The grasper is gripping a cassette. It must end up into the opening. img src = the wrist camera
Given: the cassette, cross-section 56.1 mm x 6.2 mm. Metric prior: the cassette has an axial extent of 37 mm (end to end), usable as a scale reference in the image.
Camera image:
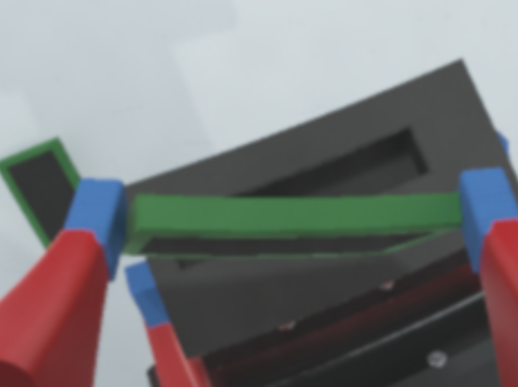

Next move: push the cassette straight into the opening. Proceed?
No. Tilt the cassette's rear end 11 degrees left and 7 degrees down in the image, pivoting on its leading end. Twist it 20 degrees counterclockwise, as seen from its rear end. Shift the cassette 10.5 mm right and 10.6 mm up in the image. Then guide it straight in.
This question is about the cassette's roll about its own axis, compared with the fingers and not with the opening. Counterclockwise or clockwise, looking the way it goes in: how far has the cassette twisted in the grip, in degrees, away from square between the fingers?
counterclockwise, 2 degrees
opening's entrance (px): (299, 199)
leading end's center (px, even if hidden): (256, 243)
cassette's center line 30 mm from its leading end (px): (297, 222)
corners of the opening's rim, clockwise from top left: (162, 221), (409, 127), (429, 171), (181, 269)
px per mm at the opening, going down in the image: 4.2
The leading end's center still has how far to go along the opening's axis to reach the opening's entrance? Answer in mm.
Unclear when looking along the axis: roughly 8 to 28 mm. A look from the side would help.
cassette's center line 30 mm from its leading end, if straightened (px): (265, 243)
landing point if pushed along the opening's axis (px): (252, 244)
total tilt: 13 degrees
